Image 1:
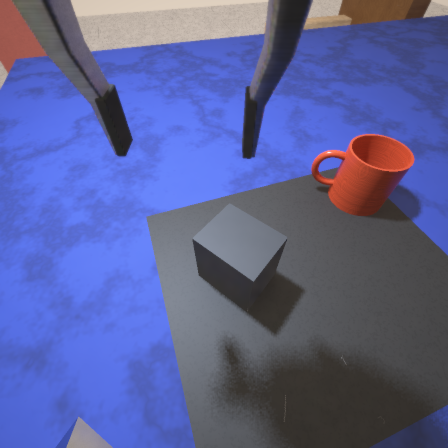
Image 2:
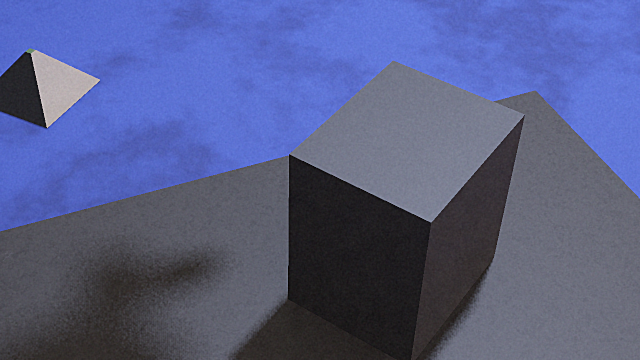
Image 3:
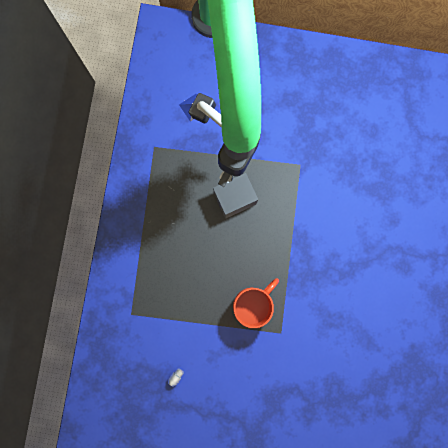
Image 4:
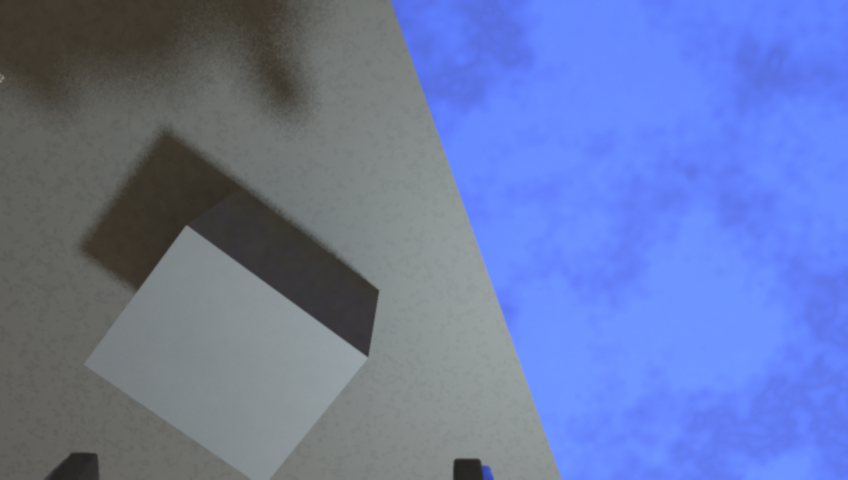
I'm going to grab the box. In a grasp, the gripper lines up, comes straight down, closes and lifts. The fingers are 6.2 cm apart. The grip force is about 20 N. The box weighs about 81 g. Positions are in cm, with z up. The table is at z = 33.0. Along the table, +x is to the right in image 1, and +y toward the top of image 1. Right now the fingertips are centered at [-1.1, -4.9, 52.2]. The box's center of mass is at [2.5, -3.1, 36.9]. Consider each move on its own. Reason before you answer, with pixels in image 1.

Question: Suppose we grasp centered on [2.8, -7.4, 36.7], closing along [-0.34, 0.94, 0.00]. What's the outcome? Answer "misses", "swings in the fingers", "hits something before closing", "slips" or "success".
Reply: Open fingertips: [231, 271] and [255, 329]
Their height above the table: 3.7 cm
Way in: a finger hits the box at [224, 252].
Answer: hits something before closing

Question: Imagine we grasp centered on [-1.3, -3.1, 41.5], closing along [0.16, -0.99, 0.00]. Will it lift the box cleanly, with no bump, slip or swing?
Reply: Open fingertips: [195, 209] and [202, 263]
Their height above the table: 8.5 cm
Way in: clear.
Between the pads: nothing. They close 0.7 cm short of it.
Answer: No
